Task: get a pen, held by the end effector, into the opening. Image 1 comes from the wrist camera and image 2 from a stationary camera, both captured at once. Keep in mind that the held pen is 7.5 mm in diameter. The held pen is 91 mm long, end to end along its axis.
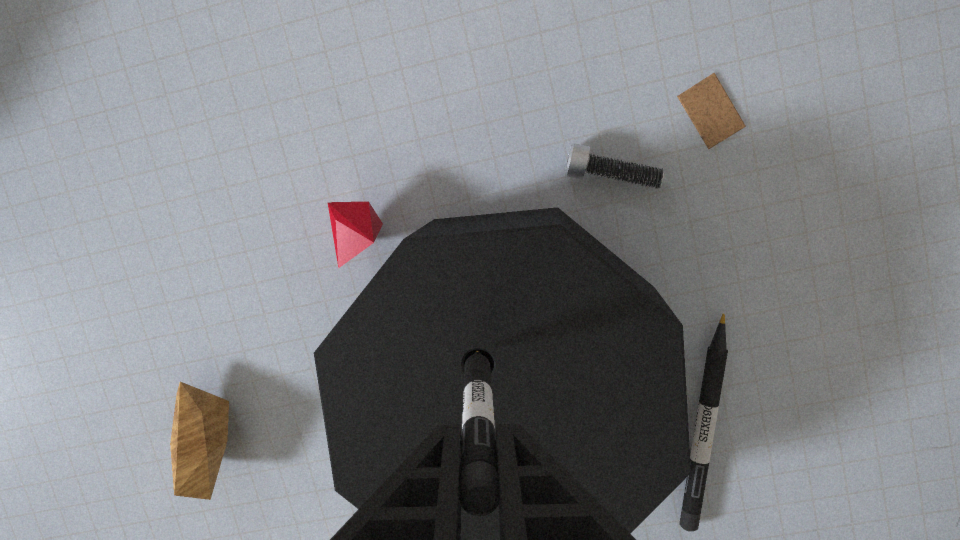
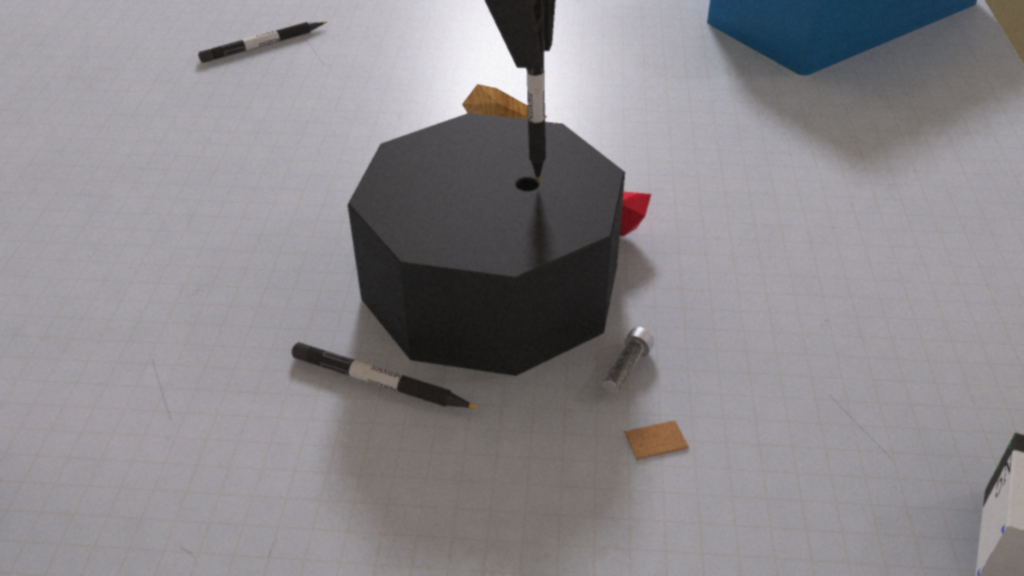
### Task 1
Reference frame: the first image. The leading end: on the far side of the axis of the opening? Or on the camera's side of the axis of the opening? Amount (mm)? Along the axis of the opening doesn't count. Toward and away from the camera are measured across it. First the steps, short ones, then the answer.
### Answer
The first image: leading end at (477, 352), opening at (478, 364)
The second image: leading end at (538, 181), opening at (527, 184)
Let g be the gap along the axis, d the offset away from the first image's camera, and s the offset to the right in the first image
s ≈ -1.7 mm
In the first image it looks -3.6 mm out along the axis: 0.33 g + 0.94 d + 0.01 s = -3.6
In the second image it looks 1.1 mm out along the axis: 0.81 g + 0.33 d - 0.49 s = 1.1
Solving: g = 2.2 mm, d = -4.6 mm
So: 4.6 mm to the camera's side
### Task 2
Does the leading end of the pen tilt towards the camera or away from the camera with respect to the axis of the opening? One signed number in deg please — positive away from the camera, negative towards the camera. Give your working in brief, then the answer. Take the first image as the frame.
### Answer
If it were straight, the pen would be seen about 18° from end-on
It's seen about 17° from end-on
Its rear end leans 18 - 17 = 1° towards the camera, so its leading end points away from the camera
So: +1
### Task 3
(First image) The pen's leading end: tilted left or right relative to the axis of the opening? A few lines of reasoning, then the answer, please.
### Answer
Leading end at (477, 352)
50 mm back along its center line: (478, 413)
If it were straight, that would be at (455, 413)
The difference has a component of 21.3 px right
At about 4.14 px/mm, that's 21.3 / 4.14 = 5.1 mm
Its rear end leans asin(5.1 / 50) = 6° that way, so its leading end points left
So: left
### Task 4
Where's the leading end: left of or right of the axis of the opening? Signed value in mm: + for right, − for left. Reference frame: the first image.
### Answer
-1.7
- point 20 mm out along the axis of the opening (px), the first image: (471, 386)
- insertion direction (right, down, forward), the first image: [0.10, -0.18, 0.98]
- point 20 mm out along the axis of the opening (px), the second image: (527, 147)
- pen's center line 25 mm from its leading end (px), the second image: (537, 138)
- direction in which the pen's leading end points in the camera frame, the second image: [0.04, 0.67, 0.74]
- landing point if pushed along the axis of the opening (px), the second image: (538, 185)
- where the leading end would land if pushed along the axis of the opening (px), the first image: (477, 349)
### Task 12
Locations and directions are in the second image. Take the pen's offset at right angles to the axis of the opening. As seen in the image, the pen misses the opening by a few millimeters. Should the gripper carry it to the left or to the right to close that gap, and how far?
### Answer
To the left, 4.8 mm
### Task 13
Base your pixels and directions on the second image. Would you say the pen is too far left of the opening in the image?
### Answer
No
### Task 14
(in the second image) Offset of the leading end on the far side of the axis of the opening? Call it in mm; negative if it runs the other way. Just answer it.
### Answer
-1.2
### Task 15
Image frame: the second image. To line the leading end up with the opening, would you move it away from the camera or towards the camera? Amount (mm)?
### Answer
1.2 mm away
